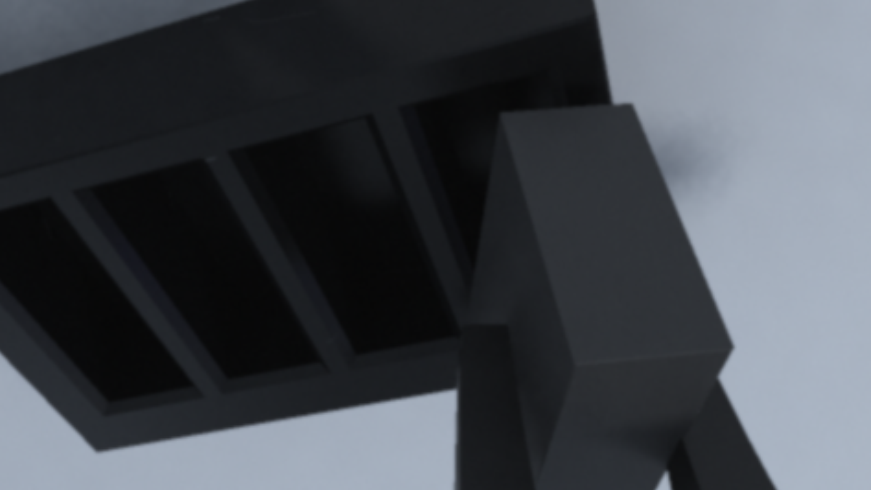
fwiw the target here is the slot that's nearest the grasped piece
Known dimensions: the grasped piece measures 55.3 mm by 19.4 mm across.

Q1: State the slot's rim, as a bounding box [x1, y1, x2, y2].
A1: [413, 79, 603, 337]

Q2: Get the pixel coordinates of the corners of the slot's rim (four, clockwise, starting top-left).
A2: (413, 113), (547, 79), (603, 316), (495, 337)

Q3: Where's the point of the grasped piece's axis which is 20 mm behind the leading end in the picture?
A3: (566, 330)

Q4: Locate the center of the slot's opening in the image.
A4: (518, 225)

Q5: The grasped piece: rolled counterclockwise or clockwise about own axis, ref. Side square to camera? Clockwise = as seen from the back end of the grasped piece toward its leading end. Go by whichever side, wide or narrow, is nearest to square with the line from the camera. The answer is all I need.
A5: clockwise

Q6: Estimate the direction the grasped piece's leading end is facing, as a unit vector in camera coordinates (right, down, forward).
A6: [-0.11, -0.80, 0.59]

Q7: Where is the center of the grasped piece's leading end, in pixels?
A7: (537, 233)

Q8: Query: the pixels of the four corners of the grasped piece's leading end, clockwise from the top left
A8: (499, 111), (631, 101), (565, 325), (464, 335)

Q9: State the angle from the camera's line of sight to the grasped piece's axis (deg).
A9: 51

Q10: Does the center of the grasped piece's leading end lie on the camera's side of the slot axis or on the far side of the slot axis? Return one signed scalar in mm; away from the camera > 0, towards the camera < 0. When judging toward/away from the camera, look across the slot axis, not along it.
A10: -2

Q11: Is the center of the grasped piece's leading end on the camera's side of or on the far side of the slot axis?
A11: camera's side

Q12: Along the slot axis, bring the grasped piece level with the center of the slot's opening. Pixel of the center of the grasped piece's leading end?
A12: (534, 214)

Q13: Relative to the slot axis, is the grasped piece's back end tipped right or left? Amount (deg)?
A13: 7 degrees right

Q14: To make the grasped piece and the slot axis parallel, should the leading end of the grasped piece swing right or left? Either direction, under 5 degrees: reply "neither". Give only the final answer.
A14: right

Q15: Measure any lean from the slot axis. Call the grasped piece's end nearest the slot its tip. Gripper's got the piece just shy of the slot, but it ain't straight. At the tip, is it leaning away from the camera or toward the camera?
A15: Toward

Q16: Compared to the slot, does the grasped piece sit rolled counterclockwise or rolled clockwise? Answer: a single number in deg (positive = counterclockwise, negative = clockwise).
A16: -19

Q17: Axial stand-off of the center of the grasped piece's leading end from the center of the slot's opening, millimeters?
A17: 5 mm

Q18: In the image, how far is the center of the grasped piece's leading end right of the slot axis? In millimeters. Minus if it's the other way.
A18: 3

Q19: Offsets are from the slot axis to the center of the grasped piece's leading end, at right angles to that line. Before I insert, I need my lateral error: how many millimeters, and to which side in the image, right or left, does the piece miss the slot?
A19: 3 mm, right
